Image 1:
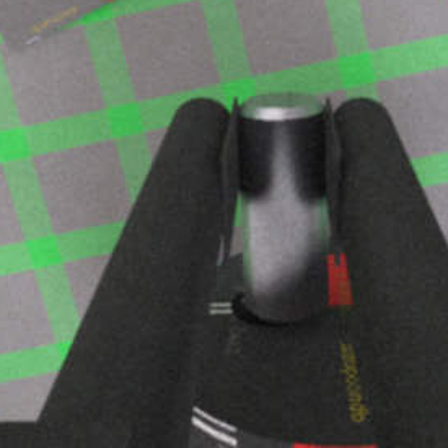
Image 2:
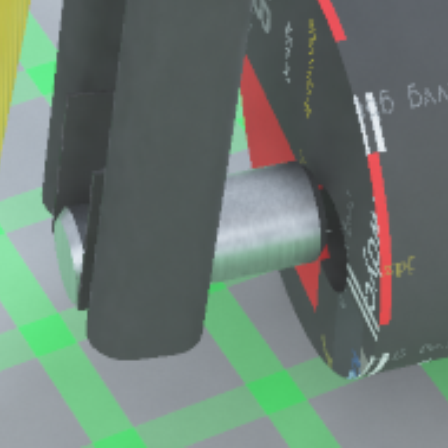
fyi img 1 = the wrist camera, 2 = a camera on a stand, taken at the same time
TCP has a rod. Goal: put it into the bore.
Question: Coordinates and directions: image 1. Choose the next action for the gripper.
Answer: Move the rod 3 mm left and 5 mm away from the camera. Then slide it straight in.
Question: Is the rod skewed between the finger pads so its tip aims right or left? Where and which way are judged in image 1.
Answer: right
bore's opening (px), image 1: [273, 303]
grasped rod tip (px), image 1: [287, 305]
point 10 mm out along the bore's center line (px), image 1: [271, 259]
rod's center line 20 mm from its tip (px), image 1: [284, 213]
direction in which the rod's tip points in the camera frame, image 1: [0.03, 0.99, 0.17]
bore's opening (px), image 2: [329, 239]
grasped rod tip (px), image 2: [313, 209]
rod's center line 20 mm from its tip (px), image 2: [200, 232]
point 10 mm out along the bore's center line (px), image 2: [273, 251]
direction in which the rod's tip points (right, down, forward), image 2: [0.95, -0.17, 0.28]
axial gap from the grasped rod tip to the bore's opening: 2 mm
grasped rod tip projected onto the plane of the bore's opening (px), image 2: [325, 206]
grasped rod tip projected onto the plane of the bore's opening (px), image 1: [287, 314]
